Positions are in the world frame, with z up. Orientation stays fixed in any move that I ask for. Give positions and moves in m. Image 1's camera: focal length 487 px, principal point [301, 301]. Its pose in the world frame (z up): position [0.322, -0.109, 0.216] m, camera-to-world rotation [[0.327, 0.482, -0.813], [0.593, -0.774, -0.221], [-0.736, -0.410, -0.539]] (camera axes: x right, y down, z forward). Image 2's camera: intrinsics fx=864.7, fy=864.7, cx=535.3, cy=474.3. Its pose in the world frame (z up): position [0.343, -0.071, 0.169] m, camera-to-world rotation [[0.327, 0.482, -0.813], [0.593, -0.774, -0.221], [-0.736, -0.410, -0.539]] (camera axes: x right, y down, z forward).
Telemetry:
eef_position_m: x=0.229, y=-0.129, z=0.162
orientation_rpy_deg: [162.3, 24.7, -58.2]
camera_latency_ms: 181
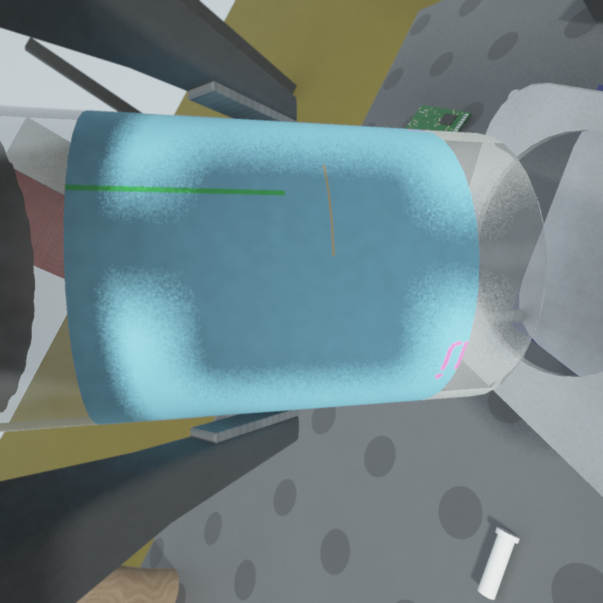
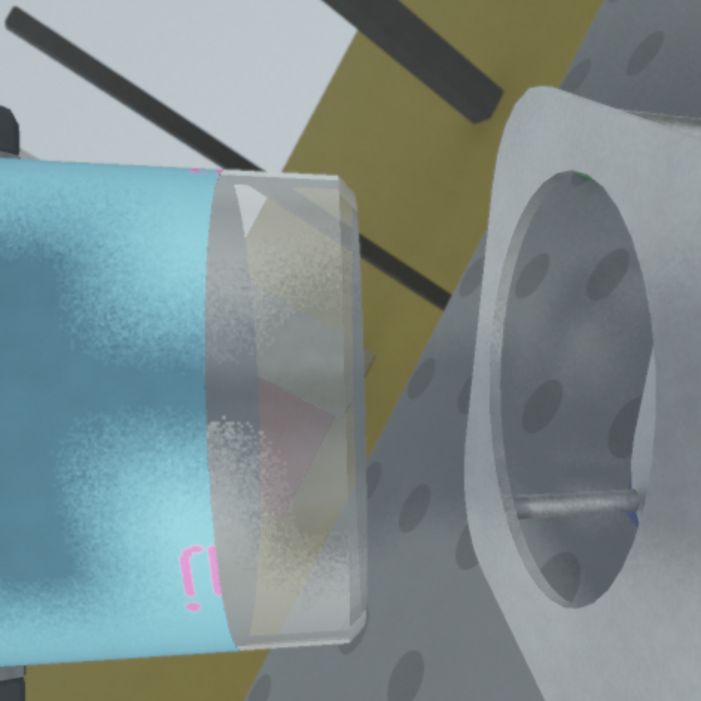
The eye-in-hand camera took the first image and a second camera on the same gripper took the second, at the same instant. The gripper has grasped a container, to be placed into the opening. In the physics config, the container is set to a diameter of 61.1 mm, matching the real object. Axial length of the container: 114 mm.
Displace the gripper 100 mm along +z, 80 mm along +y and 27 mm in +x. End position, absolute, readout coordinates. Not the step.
x=0.256, y=-0.049, z=0.262
